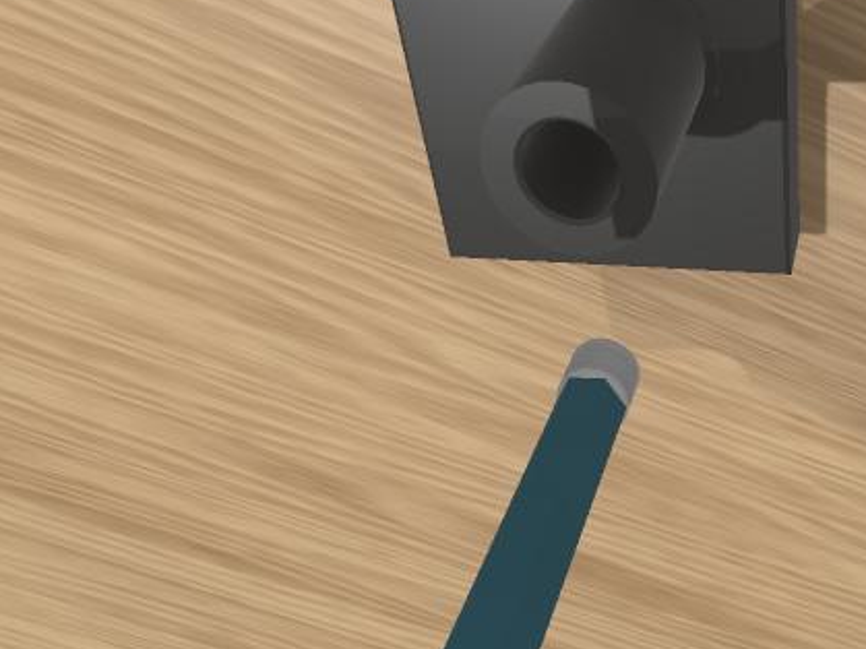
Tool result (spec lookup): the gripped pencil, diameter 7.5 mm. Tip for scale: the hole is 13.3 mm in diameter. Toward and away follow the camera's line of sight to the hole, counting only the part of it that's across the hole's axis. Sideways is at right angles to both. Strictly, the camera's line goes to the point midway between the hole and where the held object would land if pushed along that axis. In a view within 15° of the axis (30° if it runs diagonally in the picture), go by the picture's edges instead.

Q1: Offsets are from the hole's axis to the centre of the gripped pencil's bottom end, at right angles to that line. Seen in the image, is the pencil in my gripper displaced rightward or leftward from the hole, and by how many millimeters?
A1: Rightward, 13.2 mm
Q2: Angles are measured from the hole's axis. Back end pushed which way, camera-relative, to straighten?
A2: Away from the camera.
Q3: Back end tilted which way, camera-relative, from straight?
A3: Toward the camera.
